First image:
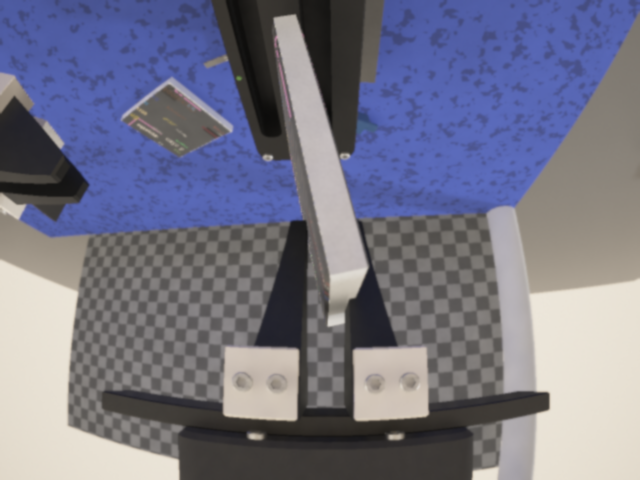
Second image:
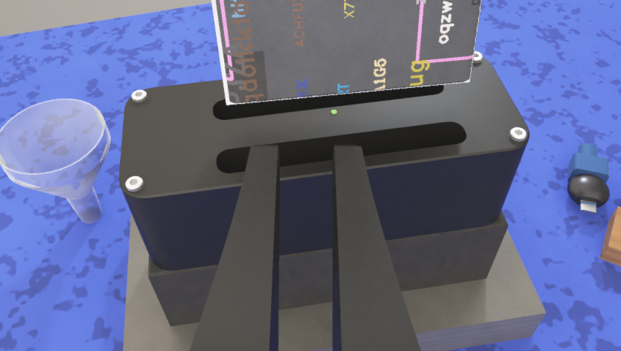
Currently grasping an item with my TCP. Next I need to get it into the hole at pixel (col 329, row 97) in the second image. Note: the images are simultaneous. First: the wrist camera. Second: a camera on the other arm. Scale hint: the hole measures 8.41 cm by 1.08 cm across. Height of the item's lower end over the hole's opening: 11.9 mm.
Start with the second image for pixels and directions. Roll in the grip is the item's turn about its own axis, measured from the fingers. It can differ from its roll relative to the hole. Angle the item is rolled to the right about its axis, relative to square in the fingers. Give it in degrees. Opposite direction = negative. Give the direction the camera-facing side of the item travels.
-0.1
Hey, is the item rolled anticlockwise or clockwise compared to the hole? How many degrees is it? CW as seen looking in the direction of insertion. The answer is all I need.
clockwise, 1.4°
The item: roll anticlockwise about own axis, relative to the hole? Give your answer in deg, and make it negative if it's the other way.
-1.4
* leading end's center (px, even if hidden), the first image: (293, 102)
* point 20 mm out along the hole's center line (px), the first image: (317, 108)
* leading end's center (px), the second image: (349, 88)
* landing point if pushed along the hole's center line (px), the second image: (348, 114)
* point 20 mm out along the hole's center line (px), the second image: (330, 51)
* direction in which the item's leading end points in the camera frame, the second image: [0.04, 0.80, 0.60]
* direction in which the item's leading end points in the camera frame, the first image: [-0.21, -0.91, 0.35]
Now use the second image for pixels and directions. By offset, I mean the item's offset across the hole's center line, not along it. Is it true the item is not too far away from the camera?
Yes
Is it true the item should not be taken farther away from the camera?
No
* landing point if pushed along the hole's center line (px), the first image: (295, 82)
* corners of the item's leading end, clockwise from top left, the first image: (273, 20), (295, 17), (306, 156), (292, 159)
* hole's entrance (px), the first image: (318, 73)
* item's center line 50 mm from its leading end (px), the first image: (318, 212)
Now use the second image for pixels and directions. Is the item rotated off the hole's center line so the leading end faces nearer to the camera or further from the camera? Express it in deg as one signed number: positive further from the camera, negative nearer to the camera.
-12.2
